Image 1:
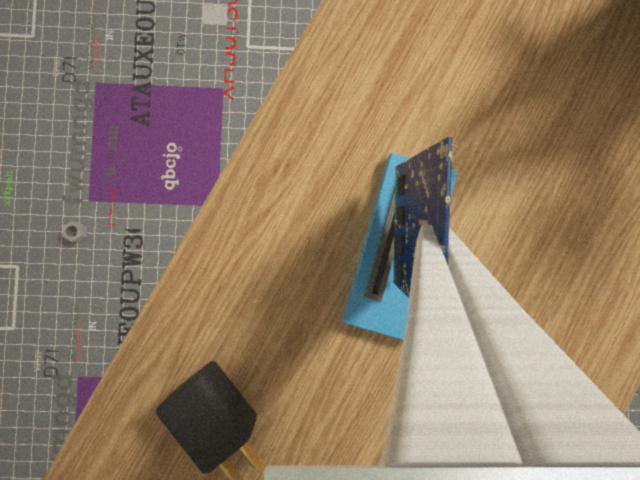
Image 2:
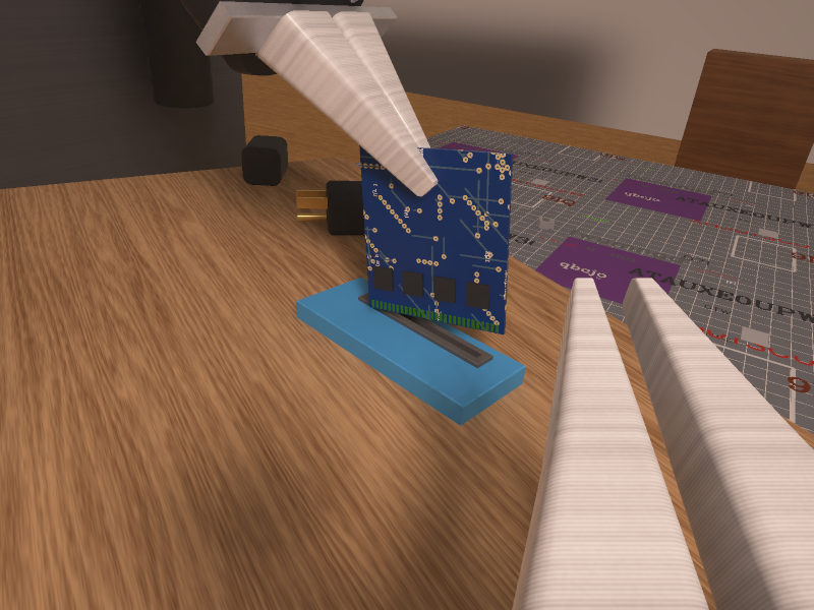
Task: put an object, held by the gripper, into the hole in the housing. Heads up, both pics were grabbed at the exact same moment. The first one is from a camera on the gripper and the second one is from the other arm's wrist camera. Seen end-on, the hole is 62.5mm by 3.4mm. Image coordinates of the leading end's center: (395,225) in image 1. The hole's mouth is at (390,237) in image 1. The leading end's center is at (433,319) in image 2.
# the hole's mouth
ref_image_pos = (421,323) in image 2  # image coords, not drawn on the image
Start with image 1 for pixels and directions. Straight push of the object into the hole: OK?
Not yet. Swing the object's tail end 7 deg toward the top of the picture, pivoting on its leading end. Twist it 16 deg clockwise, as seen from its tail end. Move the object 1.7 mm left and 6.2 mm toward the bottom of the picture. Then slide it straight in.
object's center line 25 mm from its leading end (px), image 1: (408,228)
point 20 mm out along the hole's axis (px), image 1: (400,236)
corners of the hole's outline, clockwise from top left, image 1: (402,181), (408,183), (377,295), (371,293)
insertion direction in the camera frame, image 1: [-0.02, 0.03, 1.00]
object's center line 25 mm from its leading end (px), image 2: (433,262)
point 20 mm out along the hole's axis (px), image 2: (425,281)
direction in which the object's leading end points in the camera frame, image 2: [0.03, 0.91, 0.42]
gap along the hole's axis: 4.9 mm
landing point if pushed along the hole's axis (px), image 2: (432,329)
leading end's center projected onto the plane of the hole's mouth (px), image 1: (393,226)
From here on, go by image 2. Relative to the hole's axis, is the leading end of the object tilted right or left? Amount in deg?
6 deg right
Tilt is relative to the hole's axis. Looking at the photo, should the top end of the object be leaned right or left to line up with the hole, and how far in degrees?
Right, 6°
